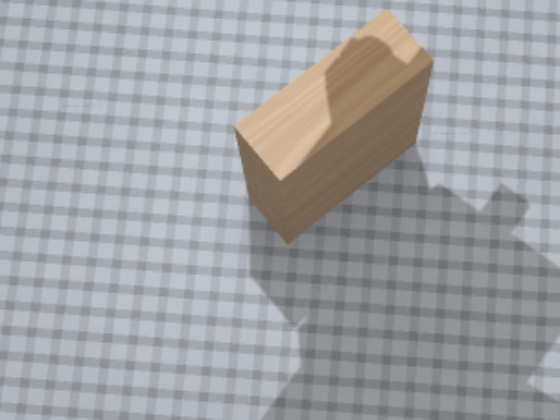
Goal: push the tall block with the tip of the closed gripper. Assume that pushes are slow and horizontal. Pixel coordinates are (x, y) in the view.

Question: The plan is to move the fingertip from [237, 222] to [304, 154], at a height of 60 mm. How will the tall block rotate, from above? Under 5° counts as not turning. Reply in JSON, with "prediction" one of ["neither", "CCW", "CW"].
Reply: {"prediction": "neither"}
